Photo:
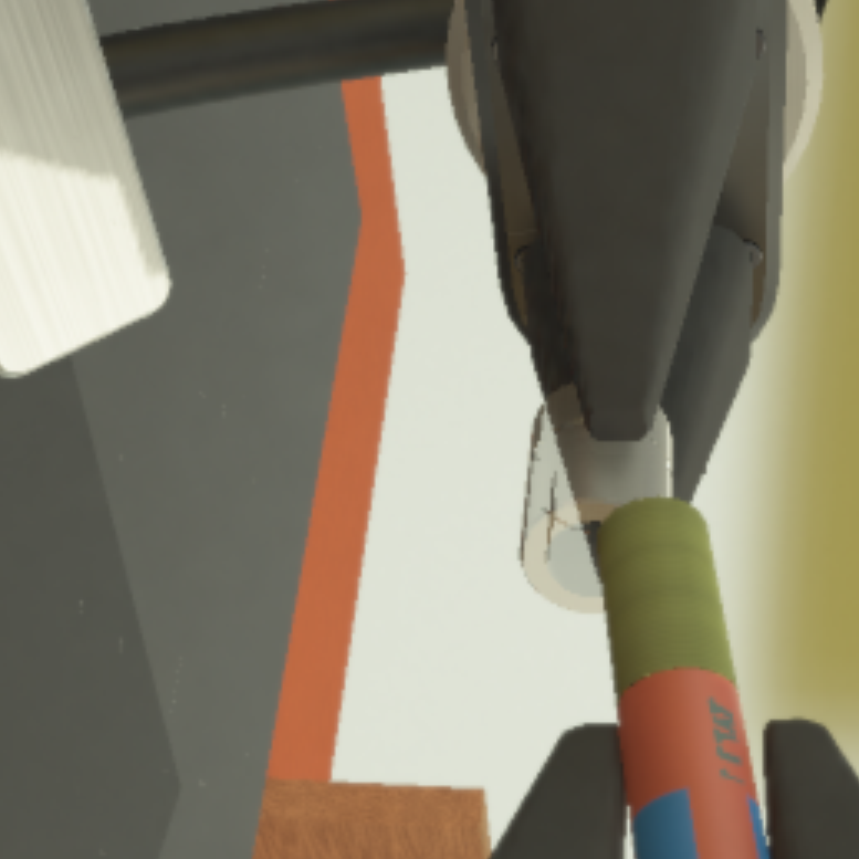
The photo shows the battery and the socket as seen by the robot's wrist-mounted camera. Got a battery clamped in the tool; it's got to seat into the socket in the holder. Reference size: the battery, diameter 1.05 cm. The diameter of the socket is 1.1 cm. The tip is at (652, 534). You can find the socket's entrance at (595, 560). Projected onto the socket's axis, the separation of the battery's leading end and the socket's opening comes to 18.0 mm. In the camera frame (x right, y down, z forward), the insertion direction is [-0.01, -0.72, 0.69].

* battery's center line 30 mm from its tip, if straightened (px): (650, 775)
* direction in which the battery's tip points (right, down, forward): [-0.12, -0.78, 0.61]
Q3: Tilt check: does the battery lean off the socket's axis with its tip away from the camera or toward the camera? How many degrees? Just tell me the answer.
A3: toward, 6°
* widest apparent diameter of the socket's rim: 99 px
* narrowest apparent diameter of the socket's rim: 76 px
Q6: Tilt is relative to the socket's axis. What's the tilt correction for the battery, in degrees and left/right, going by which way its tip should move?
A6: 7° right
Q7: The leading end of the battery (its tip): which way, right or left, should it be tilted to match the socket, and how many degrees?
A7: Right, 7°
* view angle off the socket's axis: 40°
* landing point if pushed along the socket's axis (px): (652, 423)
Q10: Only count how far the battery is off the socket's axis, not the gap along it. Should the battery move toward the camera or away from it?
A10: away
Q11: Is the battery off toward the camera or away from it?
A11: toward
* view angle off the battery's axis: 45°
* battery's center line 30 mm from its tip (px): (692, 797)
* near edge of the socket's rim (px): (596, 521)
